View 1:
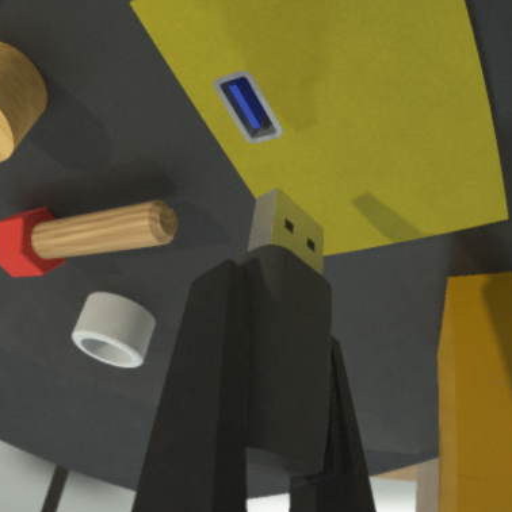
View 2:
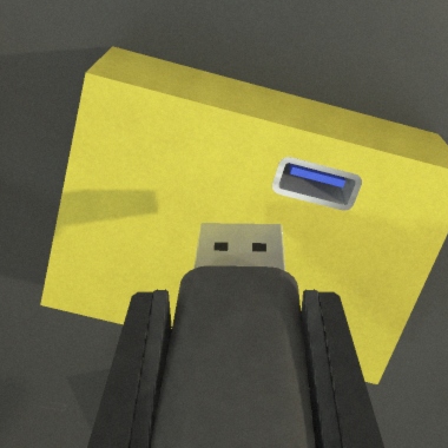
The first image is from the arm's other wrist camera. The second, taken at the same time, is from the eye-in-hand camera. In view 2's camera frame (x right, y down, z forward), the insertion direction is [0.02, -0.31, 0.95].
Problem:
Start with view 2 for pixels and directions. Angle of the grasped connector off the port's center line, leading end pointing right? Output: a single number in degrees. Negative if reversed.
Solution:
1

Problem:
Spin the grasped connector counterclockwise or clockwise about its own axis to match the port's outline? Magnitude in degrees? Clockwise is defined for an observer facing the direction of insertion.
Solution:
15° clockwise

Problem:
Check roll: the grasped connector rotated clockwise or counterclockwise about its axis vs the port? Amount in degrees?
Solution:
15° counterclockwise

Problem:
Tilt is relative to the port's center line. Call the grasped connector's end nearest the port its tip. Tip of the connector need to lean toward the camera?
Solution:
No
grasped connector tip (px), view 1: (291, 213)
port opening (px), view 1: (248, 108)
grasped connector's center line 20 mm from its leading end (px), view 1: (280, 322)
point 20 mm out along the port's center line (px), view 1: (222, 194)
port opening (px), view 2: (316, 184)
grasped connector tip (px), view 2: (241, 235)
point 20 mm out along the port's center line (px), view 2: (334, 252)
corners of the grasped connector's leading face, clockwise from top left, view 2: (200, 221), (282, 223), (281, 248), (201, 246)
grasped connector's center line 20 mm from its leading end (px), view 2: (237, 342)
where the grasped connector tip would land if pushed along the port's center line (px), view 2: (242, 188)
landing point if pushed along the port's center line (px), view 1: (300, 153)

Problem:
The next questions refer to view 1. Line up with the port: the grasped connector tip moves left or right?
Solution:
left
